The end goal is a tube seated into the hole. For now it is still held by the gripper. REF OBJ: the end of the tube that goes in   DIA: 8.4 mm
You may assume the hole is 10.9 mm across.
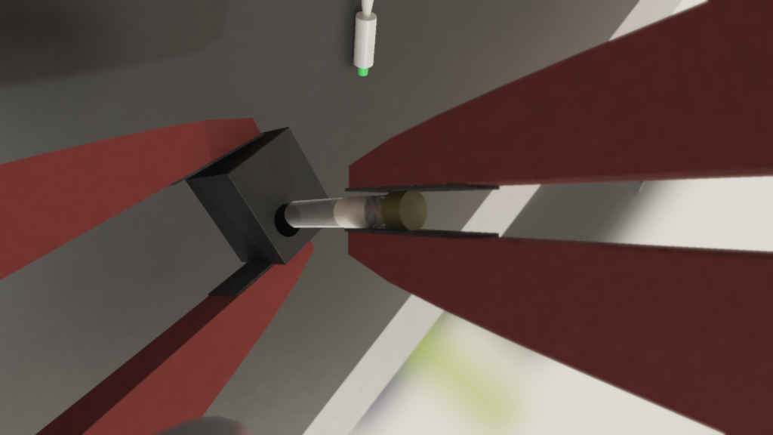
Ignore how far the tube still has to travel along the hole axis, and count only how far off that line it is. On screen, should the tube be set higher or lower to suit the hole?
lower

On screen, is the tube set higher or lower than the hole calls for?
higher

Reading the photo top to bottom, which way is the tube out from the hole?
Toward the top

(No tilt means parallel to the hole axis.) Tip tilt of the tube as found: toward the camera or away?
As found, the tip is tilted 5° away from the camera.

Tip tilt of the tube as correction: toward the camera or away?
As correction, the tip should be tilted 5° toward the camera.

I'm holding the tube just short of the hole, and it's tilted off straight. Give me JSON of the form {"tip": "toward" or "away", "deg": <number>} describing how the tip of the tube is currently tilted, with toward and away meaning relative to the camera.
{"tip": "away", "deg": 5}
